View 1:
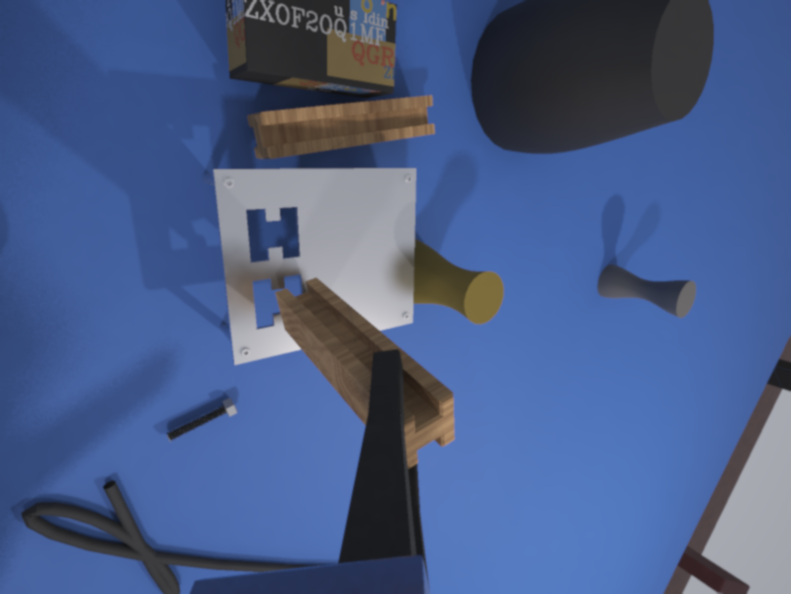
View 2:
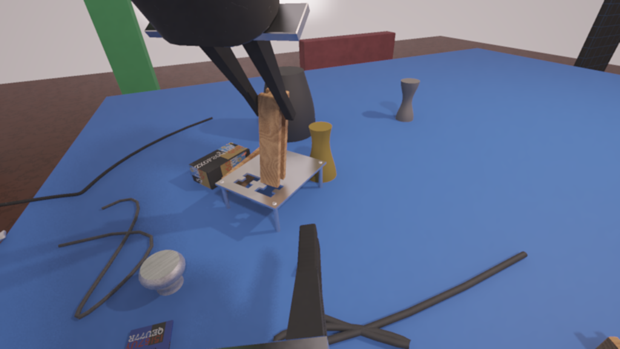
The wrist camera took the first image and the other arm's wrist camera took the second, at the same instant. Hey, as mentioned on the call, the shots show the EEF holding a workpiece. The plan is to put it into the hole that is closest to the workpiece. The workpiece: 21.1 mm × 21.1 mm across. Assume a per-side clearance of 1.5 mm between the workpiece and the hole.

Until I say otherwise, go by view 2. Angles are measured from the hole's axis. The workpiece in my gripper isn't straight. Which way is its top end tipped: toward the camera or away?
Toward the camera.

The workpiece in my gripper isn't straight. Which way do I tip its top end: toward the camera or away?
Away from the camera.

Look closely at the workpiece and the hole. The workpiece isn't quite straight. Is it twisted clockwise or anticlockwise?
anticlockwise

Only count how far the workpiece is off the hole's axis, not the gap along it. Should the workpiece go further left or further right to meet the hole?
left

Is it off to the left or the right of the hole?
right

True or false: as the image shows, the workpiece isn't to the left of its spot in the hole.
True

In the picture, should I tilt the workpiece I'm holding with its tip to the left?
No

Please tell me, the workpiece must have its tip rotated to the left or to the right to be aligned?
To the right.

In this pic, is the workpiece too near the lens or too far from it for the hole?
Too far

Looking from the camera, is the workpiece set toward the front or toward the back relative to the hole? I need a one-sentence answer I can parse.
It is set toward the back.
